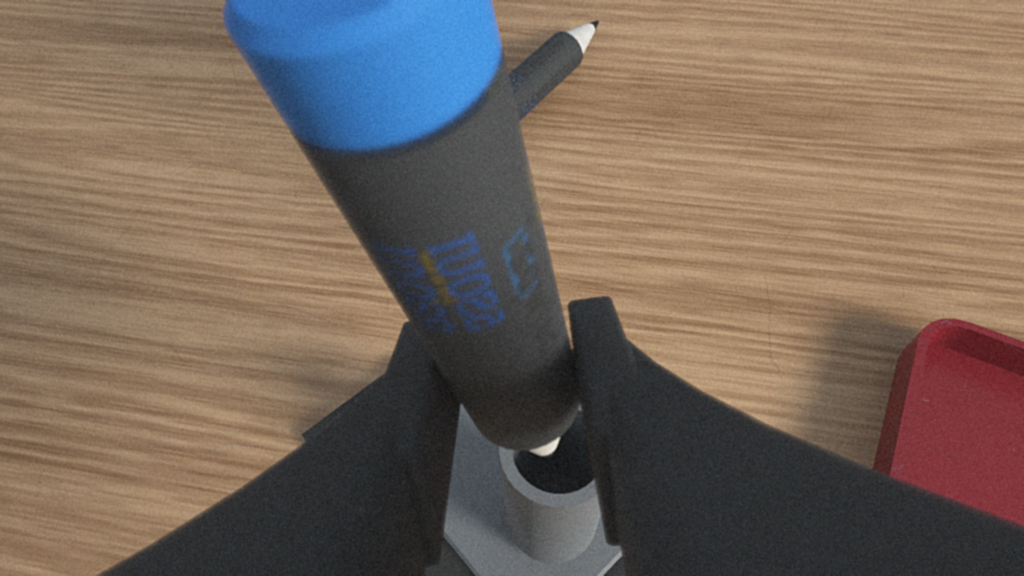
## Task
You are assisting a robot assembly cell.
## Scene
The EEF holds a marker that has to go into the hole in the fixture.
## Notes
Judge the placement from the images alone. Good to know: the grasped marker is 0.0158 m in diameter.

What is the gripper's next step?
Tilt the marker's upper end 9.0 degrees right and 3.0 degrees away from the camera, pivoting on its leading end. Shift the marker 1.6 mm right and 4.0 mm away from the camera. Then slide it straight in.

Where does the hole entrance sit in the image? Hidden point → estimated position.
[558, 447]

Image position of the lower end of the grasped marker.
[548, 453]

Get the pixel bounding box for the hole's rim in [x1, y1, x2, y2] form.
[511, 404, 604, 493]

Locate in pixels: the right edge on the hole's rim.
[604, 452]

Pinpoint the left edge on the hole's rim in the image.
[511, 442]

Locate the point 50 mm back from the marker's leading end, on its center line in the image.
[483, 297]

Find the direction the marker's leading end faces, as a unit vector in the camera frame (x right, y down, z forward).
[0.18, 0.55, 0.82]

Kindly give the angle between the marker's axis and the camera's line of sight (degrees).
20.4 degrees

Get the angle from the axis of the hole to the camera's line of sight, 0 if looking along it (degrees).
21.8 degrees

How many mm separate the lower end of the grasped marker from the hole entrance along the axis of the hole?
6.8 mm

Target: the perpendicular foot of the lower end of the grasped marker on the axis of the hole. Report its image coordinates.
[559, 432]

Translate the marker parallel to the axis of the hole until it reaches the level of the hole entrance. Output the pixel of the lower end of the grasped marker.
[547, 467]
